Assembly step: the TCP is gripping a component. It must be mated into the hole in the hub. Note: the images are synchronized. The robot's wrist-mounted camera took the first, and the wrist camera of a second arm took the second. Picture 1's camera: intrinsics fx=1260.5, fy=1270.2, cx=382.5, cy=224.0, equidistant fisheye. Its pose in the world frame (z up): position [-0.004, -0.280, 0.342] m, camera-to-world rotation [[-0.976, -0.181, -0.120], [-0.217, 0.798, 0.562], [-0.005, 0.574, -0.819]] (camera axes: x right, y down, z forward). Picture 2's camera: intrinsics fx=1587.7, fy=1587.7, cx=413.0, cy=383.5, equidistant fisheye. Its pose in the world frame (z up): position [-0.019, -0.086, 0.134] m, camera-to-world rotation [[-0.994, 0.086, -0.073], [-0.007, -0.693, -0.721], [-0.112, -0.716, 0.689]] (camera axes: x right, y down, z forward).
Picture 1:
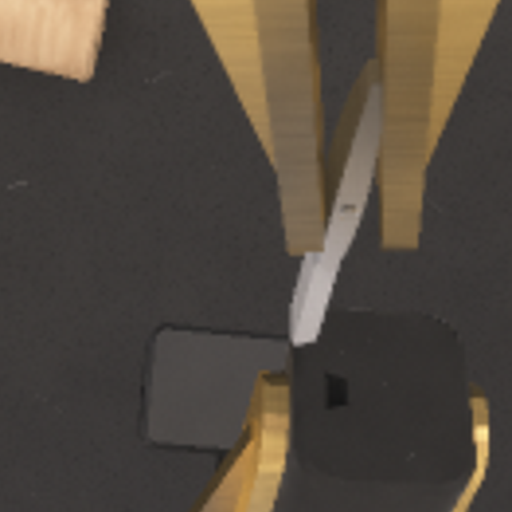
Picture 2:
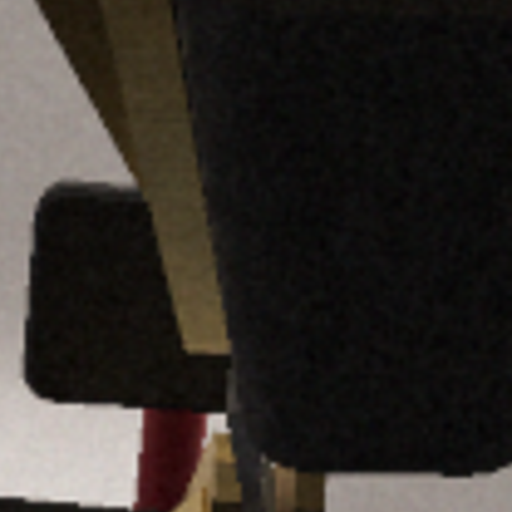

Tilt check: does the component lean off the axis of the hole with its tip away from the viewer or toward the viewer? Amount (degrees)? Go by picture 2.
0°
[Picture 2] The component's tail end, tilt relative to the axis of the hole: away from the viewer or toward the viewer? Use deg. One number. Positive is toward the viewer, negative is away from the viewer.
0
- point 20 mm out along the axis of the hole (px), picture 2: [322, 437]
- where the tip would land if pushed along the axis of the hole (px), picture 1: [276, 421]
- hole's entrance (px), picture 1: [337, 391]
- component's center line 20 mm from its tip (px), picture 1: [336, 213]
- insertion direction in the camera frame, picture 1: [-0.21, 0.61, 0.76]
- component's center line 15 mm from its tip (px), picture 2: [252, 461]
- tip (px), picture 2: [241, 391]
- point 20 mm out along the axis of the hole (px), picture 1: [369, 300]
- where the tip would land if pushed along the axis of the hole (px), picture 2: [222, 271]
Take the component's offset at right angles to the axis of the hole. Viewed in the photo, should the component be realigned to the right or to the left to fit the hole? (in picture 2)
Right
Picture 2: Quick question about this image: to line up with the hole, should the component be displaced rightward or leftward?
It should be displaced rightward.
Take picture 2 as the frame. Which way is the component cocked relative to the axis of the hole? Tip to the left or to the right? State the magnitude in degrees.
0°
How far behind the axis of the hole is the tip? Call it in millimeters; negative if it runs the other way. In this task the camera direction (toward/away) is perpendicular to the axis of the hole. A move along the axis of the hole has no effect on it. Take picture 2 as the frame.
6.0
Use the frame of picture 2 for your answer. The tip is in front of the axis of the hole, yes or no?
no
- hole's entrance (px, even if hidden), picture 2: [314, 325]
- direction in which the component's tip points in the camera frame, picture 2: [0.02, -0.48, -0.88]
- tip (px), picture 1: [303, 327]
